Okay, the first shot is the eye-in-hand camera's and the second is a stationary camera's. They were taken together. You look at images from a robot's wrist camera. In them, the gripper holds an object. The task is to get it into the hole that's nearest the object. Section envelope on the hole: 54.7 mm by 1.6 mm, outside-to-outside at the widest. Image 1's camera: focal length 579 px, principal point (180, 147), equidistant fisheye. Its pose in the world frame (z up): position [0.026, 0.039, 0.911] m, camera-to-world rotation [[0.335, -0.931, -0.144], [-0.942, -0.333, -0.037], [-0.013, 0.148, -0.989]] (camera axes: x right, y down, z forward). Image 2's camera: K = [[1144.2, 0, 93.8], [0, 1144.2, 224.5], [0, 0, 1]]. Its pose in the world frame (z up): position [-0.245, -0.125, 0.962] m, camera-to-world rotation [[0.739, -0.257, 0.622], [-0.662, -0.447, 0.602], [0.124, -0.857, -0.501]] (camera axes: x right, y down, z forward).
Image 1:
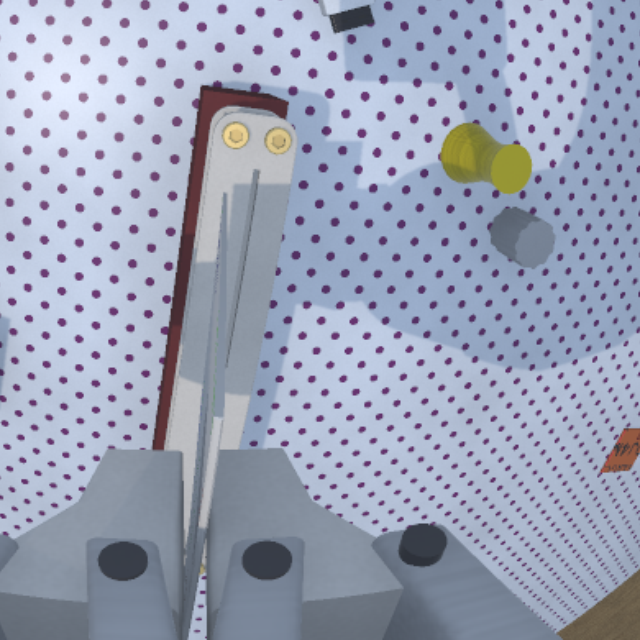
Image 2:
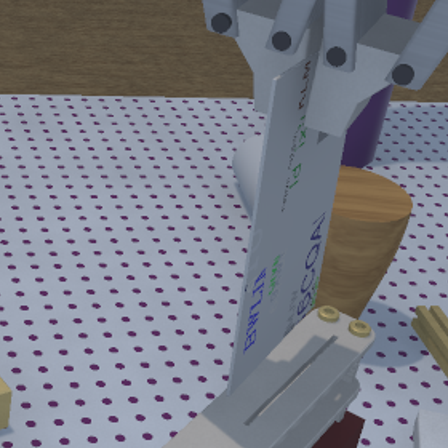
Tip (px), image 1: (213, 301)
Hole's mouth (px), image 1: (240, 275)
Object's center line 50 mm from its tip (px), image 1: (205, 424)
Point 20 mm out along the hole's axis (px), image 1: (247, 307)
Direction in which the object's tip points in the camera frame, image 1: [0.08, -0.15, 0.99]
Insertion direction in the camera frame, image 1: [0.01, -0.15, 0.99]
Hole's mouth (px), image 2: (293, 377)
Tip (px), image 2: (272, 348)
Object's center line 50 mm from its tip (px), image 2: (300, 183)
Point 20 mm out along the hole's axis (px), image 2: (309, 318)
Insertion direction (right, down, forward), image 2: [-0.12, 0.86, 0.50]
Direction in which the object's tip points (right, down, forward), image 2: [-0.06, 0.88, 0.48]
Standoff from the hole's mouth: 8.8 mm
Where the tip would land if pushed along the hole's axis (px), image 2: (266, 374)
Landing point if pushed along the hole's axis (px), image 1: (212, 287)

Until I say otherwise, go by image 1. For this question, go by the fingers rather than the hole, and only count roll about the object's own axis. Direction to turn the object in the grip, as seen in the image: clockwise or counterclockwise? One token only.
counterclockwise

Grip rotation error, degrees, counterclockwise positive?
-5°

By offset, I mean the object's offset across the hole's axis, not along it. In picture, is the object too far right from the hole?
No

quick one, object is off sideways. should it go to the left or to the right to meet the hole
to the right

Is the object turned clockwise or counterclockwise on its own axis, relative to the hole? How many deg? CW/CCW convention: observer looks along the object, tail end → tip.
Counterclockwise, 3°

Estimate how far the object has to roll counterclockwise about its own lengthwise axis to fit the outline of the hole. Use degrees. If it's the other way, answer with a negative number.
-3

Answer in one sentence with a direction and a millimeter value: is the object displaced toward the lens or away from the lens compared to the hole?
It is displaced 2.1 mm away from the lens.

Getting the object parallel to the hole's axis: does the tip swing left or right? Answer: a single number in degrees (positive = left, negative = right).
4

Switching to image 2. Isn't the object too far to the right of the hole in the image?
No

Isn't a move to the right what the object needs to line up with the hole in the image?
Yes
